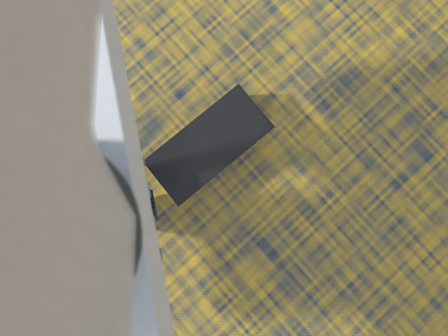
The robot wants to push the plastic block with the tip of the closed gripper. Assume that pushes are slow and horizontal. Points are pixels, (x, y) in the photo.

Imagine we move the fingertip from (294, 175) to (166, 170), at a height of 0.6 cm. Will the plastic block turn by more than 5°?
Yes.
